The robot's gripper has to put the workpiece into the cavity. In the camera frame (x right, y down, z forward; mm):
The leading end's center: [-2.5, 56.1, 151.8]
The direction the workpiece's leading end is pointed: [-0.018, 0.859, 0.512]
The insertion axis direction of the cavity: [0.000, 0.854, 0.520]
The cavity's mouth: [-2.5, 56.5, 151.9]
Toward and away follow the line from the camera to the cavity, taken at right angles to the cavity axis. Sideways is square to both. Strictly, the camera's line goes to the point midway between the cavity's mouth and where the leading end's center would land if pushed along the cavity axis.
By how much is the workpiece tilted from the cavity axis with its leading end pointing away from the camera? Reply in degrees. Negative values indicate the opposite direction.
0
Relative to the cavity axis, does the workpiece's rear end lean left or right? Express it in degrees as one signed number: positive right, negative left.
1
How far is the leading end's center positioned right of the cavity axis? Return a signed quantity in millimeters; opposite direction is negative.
0.0
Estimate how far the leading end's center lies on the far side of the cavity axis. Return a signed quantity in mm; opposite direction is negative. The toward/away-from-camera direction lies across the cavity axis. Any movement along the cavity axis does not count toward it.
0.1
